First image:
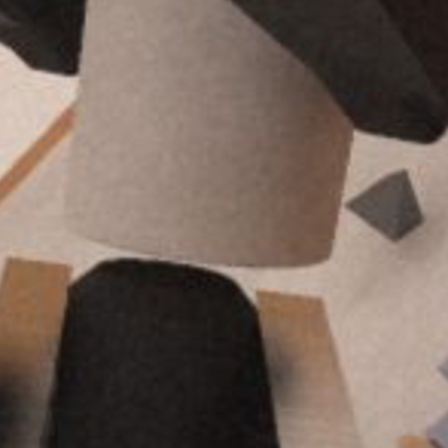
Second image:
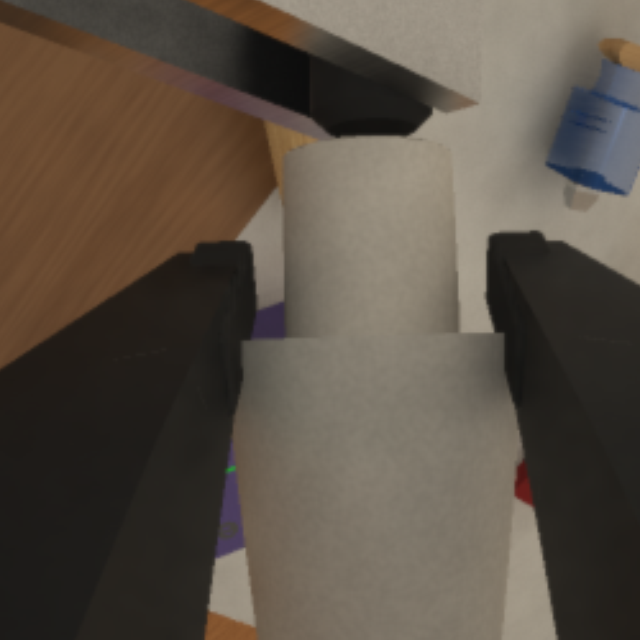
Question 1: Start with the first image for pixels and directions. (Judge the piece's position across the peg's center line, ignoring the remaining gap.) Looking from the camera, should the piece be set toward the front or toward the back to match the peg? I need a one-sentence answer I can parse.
It should be set toward the front.
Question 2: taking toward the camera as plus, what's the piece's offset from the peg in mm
-0.7 mm
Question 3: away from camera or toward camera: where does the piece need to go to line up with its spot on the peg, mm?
toward camera, 0.7 mm
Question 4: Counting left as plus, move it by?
1.8 mm
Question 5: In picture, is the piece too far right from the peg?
Yes
